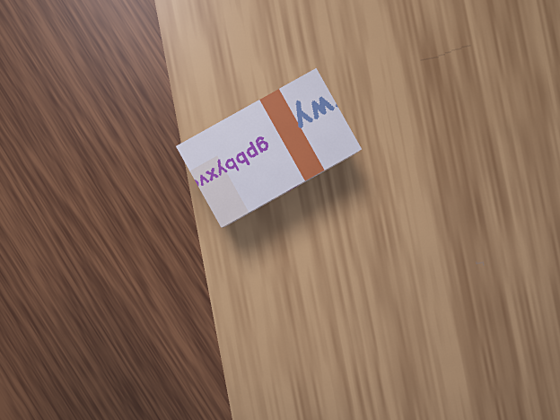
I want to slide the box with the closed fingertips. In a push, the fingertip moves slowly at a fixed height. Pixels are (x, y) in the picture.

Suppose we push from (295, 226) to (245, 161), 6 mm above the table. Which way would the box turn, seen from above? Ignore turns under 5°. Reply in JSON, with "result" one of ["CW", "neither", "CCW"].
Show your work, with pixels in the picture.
In the picture, it goes mostly up.
The center of mass is at (268, 151).
The push's line passes left of the center of mass.
Pushing up, left of the center of mass, turns it clockwise.
Answer: {"result": "CW"}
